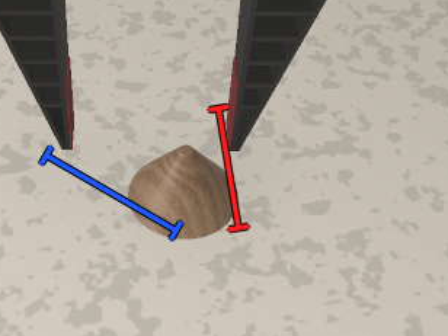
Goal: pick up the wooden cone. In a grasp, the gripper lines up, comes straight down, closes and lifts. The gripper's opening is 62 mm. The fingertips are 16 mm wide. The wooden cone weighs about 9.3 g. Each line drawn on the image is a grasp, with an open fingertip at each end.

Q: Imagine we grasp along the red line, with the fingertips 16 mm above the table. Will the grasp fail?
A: Yes
